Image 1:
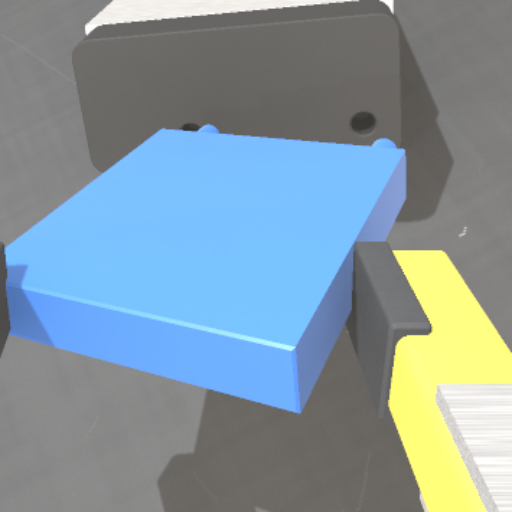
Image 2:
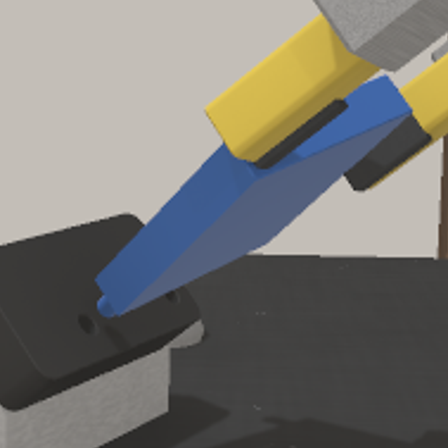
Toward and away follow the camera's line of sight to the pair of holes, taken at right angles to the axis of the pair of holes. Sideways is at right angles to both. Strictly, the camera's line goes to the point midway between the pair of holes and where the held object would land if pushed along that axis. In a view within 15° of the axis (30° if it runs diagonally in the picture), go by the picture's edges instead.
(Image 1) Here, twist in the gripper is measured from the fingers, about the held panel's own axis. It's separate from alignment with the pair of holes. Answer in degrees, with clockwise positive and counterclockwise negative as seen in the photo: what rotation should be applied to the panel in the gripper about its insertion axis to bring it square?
+8°
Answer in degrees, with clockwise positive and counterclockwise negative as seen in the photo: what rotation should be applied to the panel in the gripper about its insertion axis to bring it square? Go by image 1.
+8°
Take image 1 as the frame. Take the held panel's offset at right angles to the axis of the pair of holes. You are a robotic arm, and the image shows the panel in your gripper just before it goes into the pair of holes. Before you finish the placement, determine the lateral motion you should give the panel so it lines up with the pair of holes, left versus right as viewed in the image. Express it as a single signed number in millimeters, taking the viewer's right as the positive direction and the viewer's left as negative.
-4 mm
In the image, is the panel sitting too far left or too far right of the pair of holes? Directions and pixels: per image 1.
Right
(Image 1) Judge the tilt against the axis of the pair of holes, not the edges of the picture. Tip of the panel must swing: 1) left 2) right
1
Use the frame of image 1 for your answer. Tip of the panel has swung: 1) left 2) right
2
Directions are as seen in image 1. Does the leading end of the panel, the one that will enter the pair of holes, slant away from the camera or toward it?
toward
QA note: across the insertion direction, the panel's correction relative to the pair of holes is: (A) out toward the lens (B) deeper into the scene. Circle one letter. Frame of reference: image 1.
B
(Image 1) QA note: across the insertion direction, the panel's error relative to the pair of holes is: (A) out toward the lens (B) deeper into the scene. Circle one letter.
A
